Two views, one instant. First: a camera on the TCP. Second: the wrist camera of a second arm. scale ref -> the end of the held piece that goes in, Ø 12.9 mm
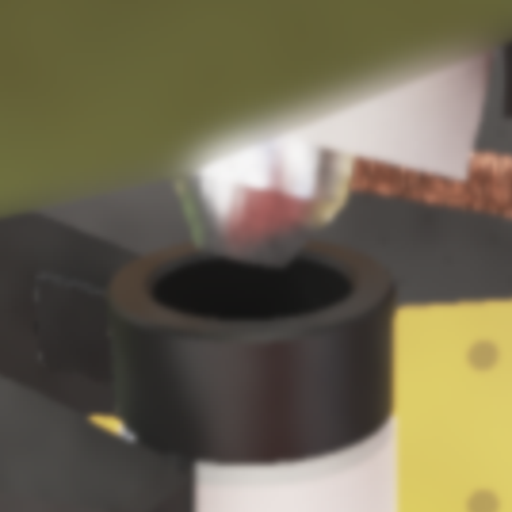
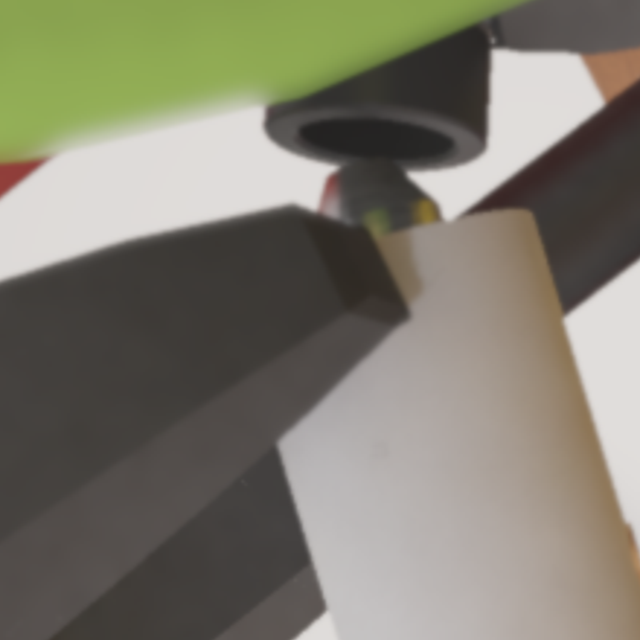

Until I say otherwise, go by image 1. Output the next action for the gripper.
Tilt the held piece's rear end 14 degrees left and 14 degrees toward the camera, pivoting on its tip. Shift the held piece 0.8 mm right and 1.5 mm away from the camera. Then slide it straight in.
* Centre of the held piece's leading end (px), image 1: [240, 255]
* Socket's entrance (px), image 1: [252, 280]
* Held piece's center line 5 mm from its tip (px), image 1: [254, 186]
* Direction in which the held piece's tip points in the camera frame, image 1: [-0.23, 0.95, 0.22]
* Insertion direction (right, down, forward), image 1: [-0.02, 0.87, 0.49]
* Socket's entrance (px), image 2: [376, 144]
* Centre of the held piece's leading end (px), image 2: [358, 169]
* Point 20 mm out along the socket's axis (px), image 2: [365, 353]
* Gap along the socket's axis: 2.5 mm
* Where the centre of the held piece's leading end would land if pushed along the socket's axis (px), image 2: [359, 143]
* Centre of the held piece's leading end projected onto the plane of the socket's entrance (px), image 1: [242, 288]
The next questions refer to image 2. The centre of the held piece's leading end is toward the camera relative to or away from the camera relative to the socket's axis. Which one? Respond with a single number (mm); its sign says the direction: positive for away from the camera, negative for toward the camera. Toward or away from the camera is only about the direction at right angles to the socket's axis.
0.3
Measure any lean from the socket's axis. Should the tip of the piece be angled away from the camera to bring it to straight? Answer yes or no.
yes
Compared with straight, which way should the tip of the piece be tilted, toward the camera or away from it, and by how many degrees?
Away from the camera, 2°
